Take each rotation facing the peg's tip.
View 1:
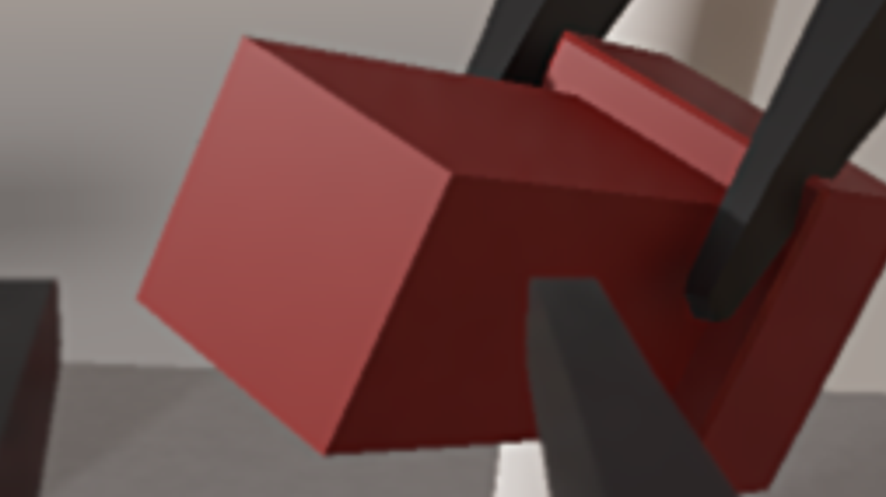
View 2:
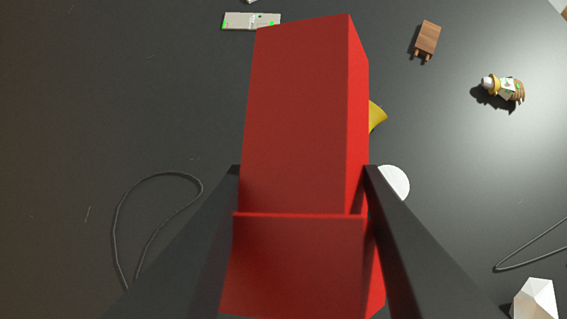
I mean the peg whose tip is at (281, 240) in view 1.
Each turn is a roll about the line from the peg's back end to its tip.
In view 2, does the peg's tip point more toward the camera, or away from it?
away

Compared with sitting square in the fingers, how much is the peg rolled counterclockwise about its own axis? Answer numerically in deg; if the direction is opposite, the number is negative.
-20
